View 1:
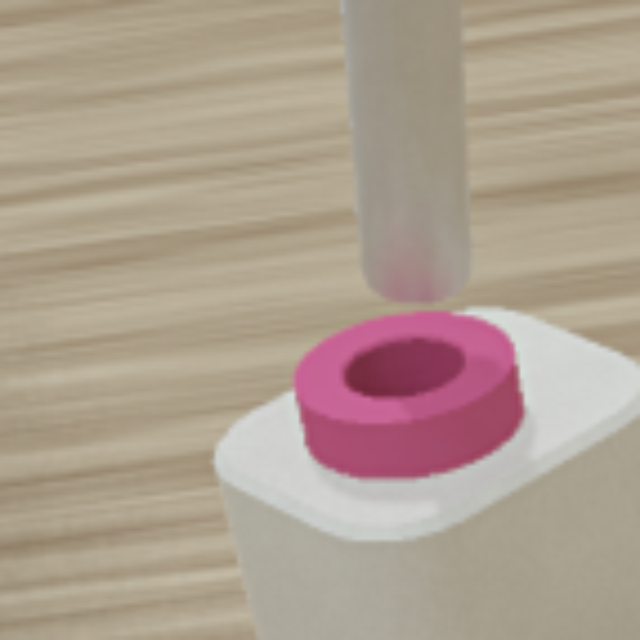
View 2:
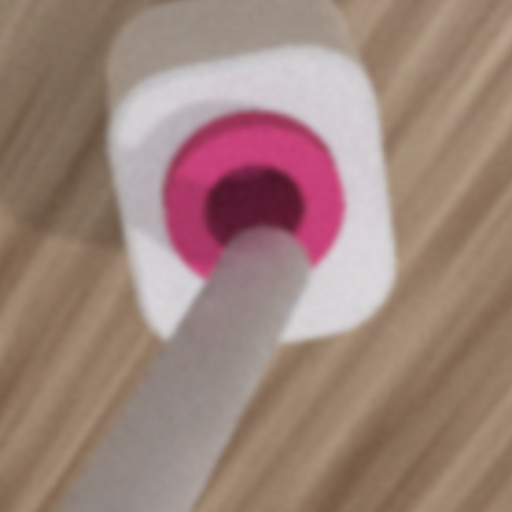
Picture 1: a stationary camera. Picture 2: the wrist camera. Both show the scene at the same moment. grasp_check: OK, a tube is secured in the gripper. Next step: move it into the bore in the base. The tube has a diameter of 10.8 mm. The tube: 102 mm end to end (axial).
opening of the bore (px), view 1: (403, 365)
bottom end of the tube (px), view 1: (416, 266)
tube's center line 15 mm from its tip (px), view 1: (409, 143)
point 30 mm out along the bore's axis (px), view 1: (347, 74)
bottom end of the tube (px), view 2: (266, 268)
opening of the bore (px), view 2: (254, 211)
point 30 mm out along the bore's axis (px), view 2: (275, 316)
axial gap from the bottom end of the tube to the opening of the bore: 0.0089 m
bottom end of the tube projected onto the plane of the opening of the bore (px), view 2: (260, 239)
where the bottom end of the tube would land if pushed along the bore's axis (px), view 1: (432, 349)

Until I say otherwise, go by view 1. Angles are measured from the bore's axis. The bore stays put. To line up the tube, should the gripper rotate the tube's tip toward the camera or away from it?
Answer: Rotate the tip 16° toward the camera.

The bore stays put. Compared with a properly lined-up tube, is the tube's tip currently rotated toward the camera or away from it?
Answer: The tip is rotated 16° away from the camera.

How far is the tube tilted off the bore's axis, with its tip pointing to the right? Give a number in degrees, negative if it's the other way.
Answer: -5

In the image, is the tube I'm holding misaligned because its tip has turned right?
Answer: No

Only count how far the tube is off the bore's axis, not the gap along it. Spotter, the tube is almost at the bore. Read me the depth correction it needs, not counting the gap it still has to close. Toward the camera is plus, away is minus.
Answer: +2.5 mm

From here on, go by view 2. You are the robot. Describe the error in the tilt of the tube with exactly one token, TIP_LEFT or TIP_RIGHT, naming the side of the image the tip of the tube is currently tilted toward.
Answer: TIP_RIGHT

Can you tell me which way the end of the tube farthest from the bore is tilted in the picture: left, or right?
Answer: Left
